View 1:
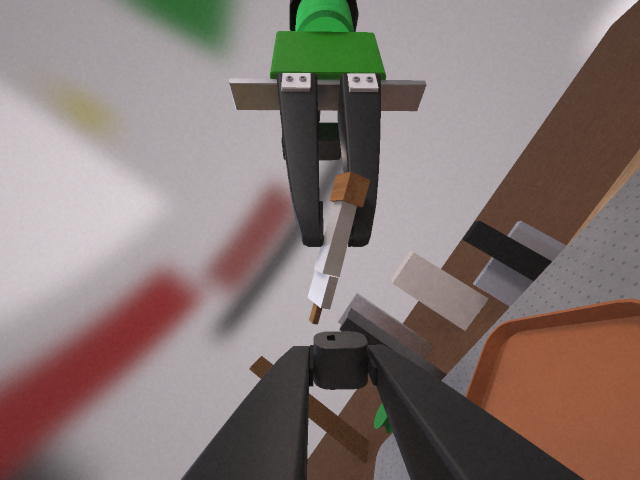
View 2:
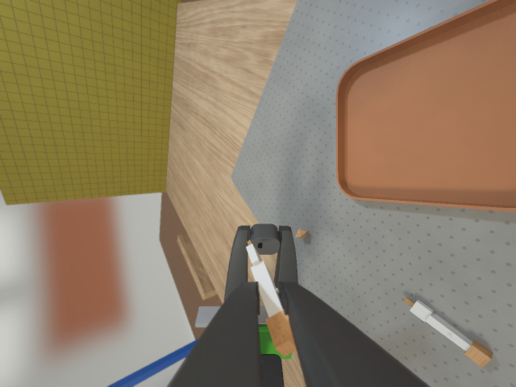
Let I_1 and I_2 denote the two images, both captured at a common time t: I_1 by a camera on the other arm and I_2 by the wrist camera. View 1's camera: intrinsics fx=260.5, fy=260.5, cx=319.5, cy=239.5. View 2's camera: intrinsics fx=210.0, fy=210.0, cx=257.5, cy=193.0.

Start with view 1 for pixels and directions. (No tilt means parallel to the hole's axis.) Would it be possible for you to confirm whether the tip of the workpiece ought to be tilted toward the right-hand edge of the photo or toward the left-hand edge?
It ought to be tilted toward the right-hand edge.

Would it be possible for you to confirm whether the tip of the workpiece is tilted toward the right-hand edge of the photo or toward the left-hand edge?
It is tilted toward the left-hand edge.

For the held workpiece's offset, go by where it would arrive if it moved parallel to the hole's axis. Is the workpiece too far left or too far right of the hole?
left

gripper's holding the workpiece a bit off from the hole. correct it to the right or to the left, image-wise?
to the right

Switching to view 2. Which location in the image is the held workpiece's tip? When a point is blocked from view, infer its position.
(249, 242)

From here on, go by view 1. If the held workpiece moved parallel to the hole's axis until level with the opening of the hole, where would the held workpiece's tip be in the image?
(313, 331)

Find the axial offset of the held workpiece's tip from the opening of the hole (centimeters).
0.43

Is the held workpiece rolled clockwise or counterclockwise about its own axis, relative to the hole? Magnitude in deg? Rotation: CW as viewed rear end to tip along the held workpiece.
Unclear from this view: probably between 12.0° counterclockwise and 52.0° counterclockwise. A closer look or another angle would help.

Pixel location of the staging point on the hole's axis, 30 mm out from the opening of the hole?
(330, 266)

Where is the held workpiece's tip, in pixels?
(313, 322)

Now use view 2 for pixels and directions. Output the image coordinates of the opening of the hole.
(260, 245)

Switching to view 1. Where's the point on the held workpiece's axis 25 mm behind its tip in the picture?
(327, 267)

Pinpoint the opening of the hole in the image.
(331, 337)

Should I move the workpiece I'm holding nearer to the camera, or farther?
I should move it nearer.

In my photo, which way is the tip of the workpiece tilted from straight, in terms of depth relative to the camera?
Toward the camera

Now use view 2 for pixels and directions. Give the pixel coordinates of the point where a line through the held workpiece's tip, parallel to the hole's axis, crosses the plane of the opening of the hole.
(249, 238)

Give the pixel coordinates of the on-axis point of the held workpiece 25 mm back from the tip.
(260, 271)

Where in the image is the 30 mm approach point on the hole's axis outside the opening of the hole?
(261, 281)
